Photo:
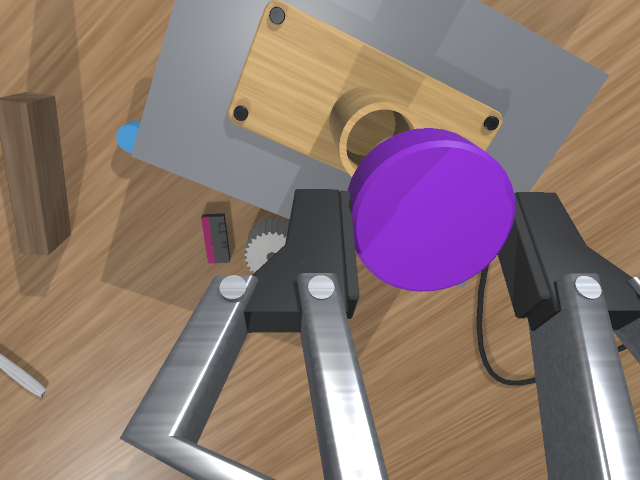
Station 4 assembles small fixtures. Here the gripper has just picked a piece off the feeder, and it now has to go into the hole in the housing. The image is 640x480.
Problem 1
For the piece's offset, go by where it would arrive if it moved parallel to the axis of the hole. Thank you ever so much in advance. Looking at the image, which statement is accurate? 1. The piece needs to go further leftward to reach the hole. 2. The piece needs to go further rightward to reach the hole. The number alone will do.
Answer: 2
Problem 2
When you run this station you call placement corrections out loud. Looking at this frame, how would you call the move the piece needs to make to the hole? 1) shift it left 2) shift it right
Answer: 2
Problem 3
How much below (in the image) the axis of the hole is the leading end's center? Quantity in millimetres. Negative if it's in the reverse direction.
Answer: -0.4
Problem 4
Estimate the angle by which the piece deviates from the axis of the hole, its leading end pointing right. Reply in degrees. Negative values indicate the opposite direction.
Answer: 1
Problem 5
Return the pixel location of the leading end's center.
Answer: (398, 171)
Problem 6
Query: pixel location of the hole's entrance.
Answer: (381, 146)
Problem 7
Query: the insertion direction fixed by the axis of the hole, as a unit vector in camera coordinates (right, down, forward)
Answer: [-0.04, -0.43, 0.90]
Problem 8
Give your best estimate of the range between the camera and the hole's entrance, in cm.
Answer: 15.5 cm
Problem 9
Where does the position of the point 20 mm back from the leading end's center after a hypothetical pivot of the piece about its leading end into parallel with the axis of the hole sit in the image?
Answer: (417, 196)
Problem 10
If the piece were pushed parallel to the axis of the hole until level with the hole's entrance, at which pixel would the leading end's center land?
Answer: (378, 145)
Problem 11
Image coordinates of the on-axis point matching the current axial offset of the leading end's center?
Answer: (403, 173)
